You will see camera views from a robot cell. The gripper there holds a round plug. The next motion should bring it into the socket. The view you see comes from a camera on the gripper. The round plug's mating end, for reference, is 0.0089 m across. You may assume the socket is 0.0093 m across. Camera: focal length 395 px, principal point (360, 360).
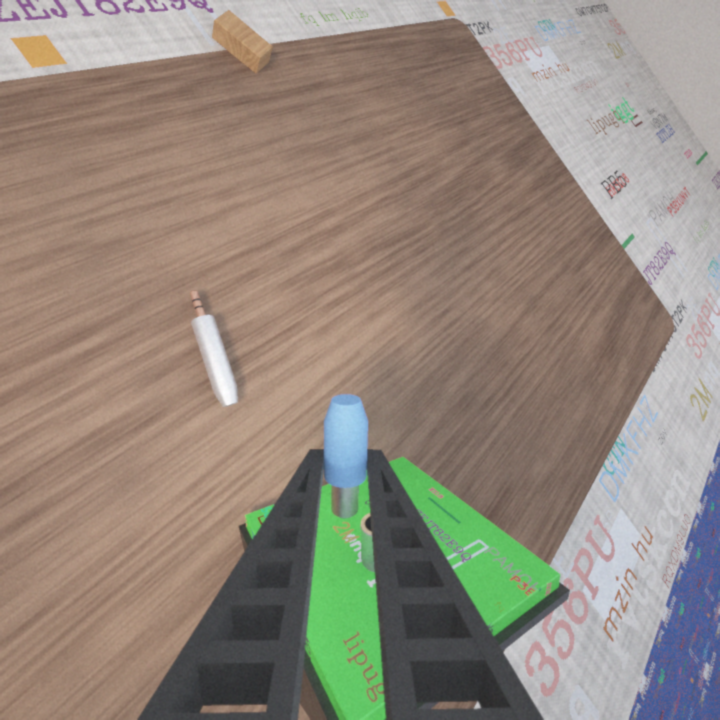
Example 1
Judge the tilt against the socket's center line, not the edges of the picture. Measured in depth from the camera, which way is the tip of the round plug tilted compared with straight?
Toward the camera

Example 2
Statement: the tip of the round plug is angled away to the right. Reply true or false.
false

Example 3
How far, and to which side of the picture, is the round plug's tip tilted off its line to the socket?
2° to the left

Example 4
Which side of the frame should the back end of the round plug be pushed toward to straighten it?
Left

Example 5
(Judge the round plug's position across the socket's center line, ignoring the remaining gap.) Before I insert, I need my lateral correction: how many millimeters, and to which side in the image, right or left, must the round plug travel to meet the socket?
11.1 mm, right

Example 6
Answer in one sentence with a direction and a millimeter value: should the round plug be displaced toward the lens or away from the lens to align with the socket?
It should be displaced 1.9 mm away from the lens.
